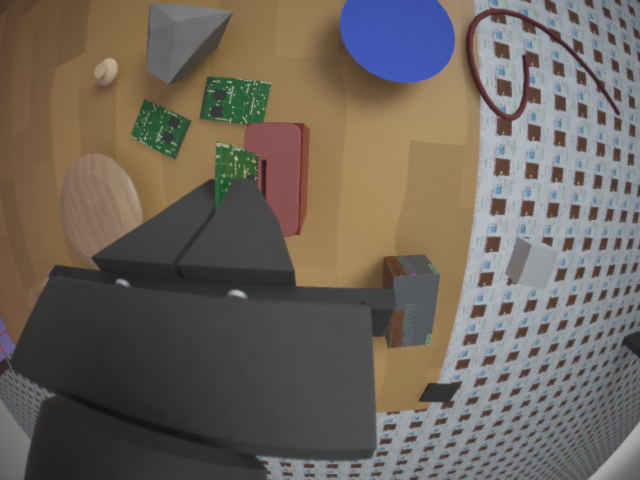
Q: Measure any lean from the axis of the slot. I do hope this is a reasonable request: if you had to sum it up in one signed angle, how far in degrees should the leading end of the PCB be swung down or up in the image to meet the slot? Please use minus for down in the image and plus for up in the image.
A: +7°
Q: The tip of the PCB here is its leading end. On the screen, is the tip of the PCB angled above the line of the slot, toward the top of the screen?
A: No
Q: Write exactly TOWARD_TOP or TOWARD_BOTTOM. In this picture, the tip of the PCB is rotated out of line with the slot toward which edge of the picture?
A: TOWARD_BOTTOM
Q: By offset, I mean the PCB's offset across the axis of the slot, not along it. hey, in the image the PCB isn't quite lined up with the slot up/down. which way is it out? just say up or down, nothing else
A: up
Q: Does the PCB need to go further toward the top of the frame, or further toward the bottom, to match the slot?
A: Further toward the bottom
